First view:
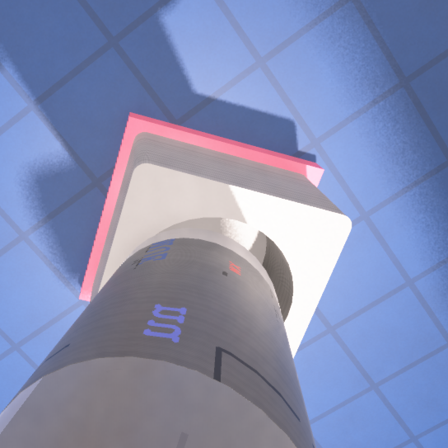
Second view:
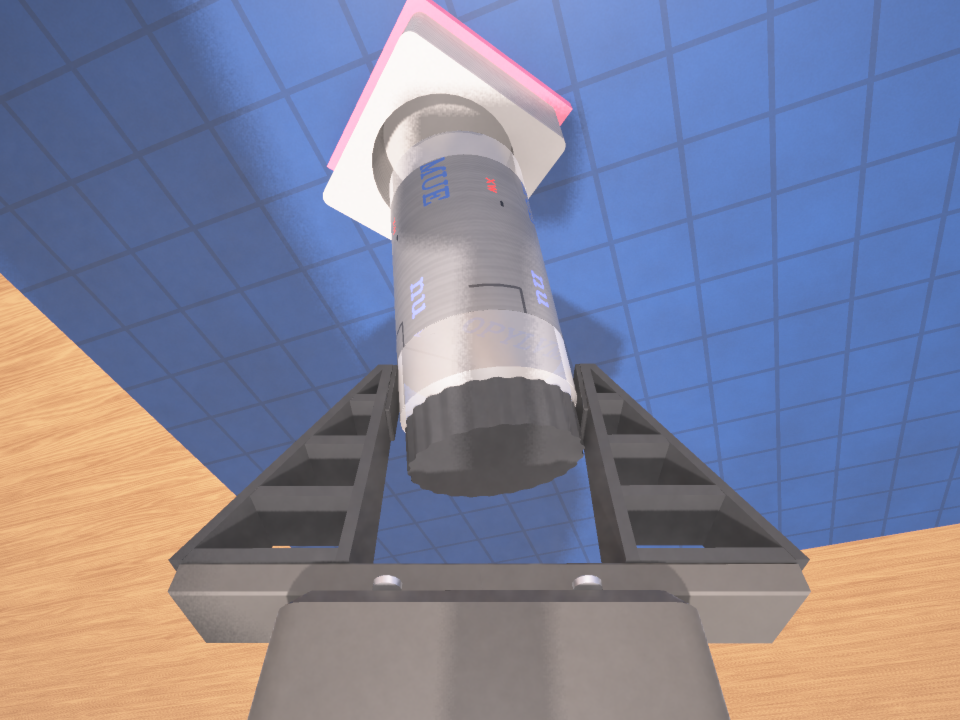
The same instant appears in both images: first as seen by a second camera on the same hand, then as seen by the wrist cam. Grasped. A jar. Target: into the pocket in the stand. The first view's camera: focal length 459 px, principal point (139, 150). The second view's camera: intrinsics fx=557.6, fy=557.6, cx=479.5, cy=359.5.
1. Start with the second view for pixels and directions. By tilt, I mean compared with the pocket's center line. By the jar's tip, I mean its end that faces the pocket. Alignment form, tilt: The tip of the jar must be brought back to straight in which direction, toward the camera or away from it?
The tip must be brought back 15° away from the camera.
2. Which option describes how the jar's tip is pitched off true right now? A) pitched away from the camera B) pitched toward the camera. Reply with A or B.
B
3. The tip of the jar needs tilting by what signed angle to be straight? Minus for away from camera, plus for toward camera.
-15°
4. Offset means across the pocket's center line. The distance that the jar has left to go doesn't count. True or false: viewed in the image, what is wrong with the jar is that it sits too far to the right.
True
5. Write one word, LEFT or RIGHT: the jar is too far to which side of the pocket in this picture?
RIGHT
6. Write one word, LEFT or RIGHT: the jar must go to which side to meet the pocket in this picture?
LEFT
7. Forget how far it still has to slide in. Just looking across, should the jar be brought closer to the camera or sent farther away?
closer
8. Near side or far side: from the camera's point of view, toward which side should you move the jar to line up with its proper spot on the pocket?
Near side
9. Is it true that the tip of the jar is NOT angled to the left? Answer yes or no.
no
